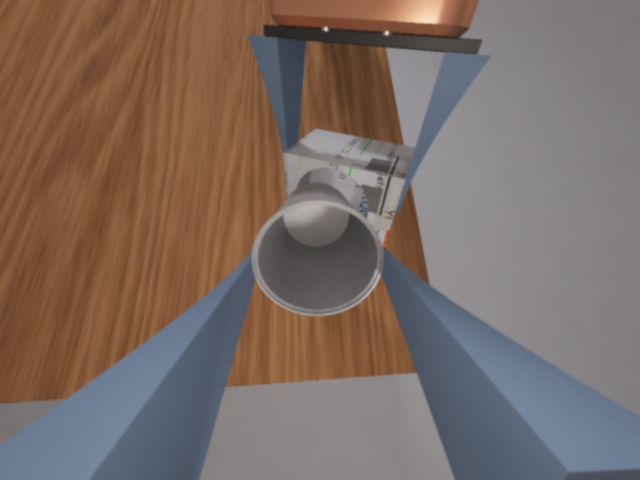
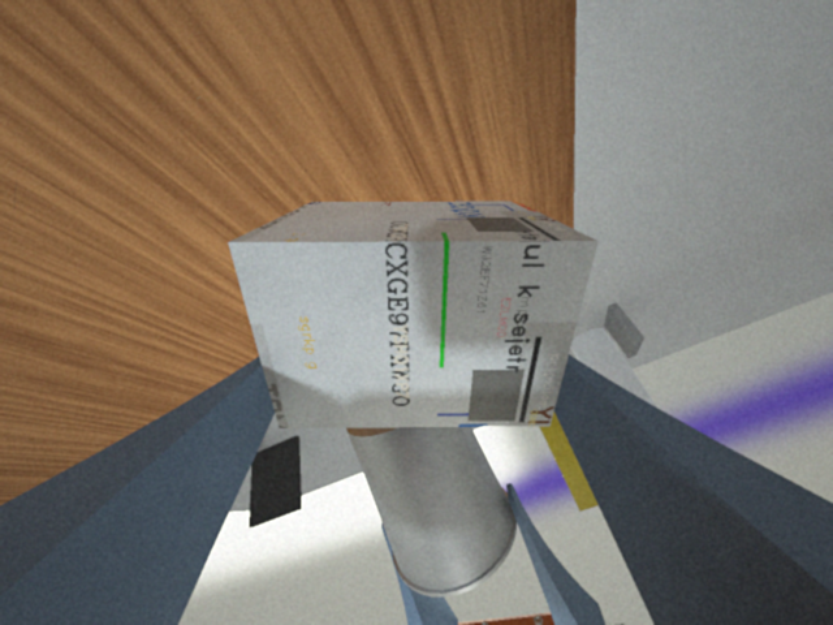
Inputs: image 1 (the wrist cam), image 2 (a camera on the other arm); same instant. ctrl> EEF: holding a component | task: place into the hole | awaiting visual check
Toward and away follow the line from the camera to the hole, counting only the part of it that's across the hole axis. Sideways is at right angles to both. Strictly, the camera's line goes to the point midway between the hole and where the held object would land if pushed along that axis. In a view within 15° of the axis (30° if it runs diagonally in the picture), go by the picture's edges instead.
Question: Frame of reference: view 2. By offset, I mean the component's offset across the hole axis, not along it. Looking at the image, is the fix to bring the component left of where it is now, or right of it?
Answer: The fix is to bring it right.

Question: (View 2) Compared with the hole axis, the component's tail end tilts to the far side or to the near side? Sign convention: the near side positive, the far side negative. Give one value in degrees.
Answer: 20

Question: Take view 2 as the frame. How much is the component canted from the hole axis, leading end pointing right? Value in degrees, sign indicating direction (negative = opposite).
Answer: -21
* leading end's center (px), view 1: [316, 216]
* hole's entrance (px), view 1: [330, 204]
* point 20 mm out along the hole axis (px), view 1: [321, 217]
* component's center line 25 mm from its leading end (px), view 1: [316, 228]
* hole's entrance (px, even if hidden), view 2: [404, 366]
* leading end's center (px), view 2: [397, 401]
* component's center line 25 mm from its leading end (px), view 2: [417, 445]
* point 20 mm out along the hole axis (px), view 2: [405, 399]
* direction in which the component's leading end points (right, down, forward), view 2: [-0.38, -0.91, -0.14]
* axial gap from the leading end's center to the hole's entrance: 20.6 mm
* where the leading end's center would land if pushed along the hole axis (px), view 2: [396, 366]
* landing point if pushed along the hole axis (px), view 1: [326, 203]

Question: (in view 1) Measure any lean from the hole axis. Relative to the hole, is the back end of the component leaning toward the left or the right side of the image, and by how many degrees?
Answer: Toward the right side, 12 degrees
